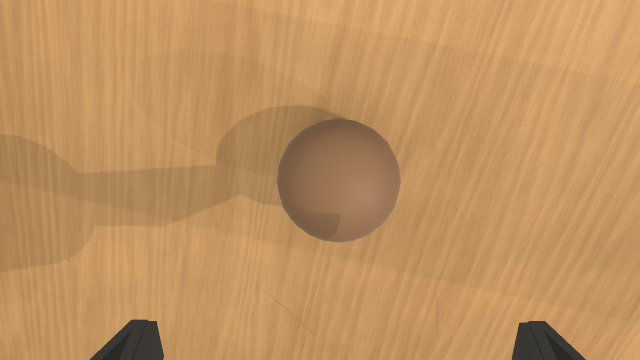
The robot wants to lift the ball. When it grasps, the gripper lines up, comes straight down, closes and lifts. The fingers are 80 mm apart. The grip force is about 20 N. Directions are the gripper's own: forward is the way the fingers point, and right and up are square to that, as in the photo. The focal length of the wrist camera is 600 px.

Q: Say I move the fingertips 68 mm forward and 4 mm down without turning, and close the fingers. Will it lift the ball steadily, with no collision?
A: Yes

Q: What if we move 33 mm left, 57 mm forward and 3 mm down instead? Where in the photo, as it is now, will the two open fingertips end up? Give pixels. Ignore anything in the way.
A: (103, 208) and (359, 208)

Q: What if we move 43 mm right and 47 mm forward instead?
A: (348, 220) and (624, 219)

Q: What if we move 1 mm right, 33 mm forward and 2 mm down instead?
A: (195, 254) and (486, 254)

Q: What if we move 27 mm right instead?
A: (278, 338) and (636, 340)
